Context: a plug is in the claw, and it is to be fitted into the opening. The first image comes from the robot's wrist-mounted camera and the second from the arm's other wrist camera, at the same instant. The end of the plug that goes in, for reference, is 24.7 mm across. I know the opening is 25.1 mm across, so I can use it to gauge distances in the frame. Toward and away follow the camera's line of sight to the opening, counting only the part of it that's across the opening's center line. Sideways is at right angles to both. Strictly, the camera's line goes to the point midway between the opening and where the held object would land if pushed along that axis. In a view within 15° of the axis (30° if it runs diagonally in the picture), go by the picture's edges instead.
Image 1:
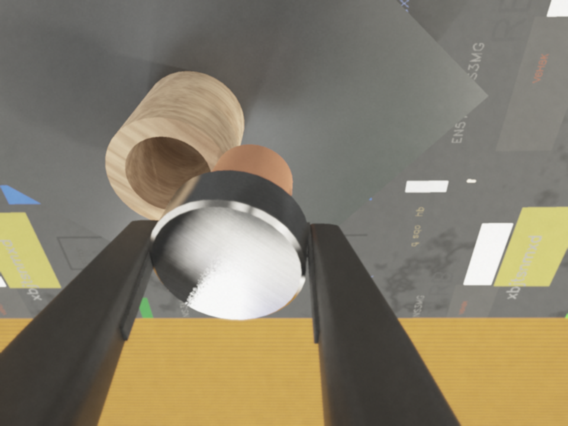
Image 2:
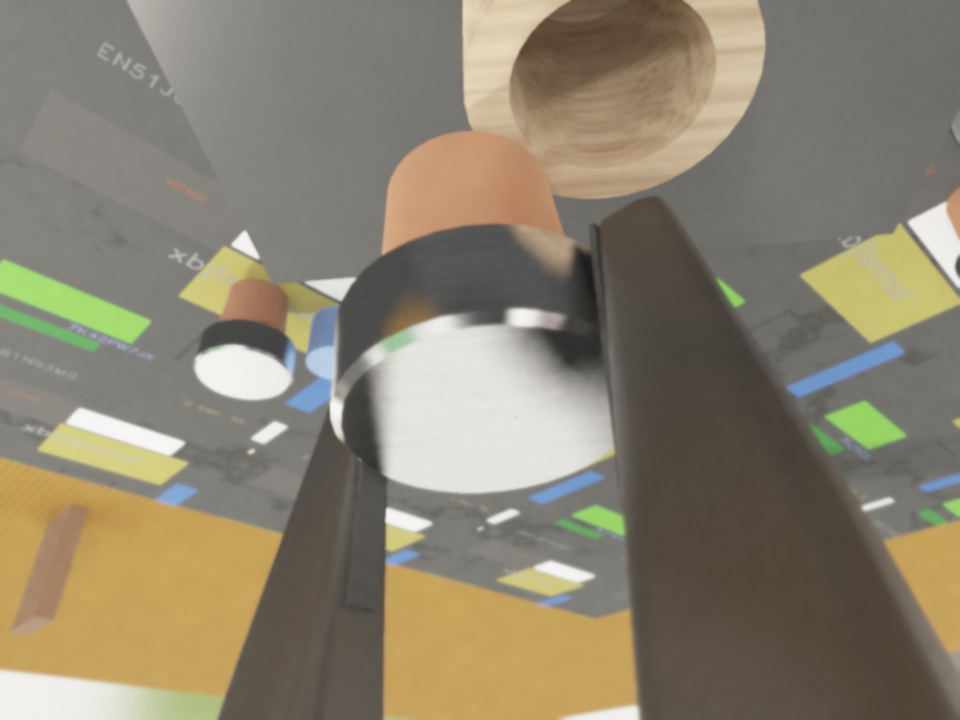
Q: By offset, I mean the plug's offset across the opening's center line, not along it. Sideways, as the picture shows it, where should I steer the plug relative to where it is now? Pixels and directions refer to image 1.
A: Further left
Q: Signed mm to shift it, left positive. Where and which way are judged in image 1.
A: 23 mm
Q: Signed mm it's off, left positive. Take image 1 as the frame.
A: -23 mm
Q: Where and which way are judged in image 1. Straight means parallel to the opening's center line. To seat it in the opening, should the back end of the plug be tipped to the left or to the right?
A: right
